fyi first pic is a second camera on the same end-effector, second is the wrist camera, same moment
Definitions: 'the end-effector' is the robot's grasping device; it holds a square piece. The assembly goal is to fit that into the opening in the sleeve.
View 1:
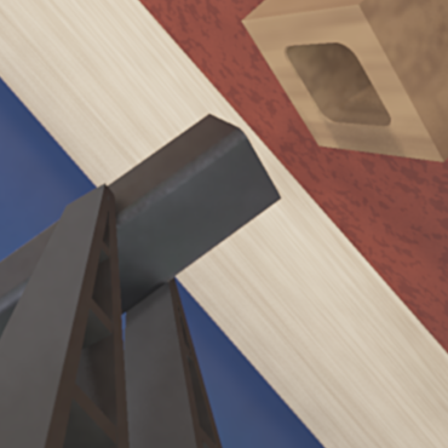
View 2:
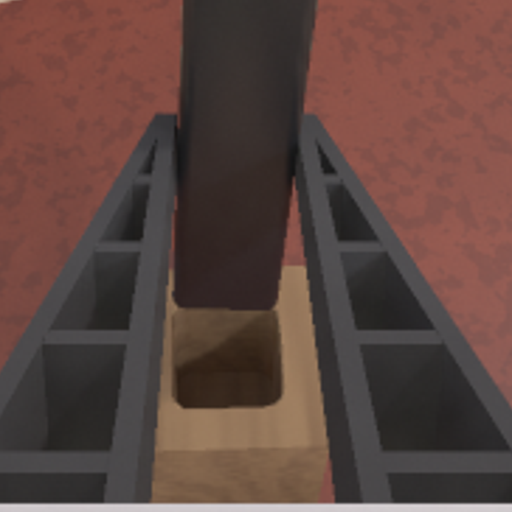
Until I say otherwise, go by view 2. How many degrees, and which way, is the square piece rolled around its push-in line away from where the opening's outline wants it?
2° clockwise.

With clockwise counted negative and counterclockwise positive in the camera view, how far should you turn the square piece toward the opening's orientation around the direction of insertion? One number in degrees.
+2°

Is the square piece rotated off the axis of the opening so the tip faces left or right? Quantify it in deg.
left, 3°

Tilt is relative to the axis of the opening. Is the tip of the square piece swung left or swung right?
It's swung left.

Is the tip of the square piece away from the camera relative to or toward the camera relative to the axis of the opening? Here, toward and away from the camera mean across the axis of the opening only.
away

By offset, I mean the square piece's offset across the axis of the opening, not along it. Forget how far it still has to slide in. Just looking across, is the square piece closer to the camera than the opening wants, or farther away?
farther away

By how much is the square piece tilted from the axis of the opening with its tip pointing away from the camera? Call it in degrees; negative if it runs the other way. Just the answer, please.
-11
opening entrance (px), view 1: [335, 86]
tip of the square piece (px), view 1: [243, 155]
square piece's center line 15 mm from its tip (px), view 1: [180, 200]
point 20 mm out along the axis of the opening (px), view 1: [264, 154]
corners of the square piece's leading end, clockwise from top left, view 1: [205, 111], [243, 128], [284, 202], [244, 177]
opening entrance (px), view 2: [225, 353]
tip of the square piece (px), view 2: [224, 267]
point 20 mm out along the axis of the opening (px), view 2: [225, 301]
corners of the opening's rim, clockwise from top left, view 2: [170, 304], [277, 301], [284, 405], [171, 408]
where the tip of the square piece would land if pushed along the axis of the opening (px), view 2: [224, 323]
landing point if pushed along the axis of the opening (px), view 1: [316, 86]
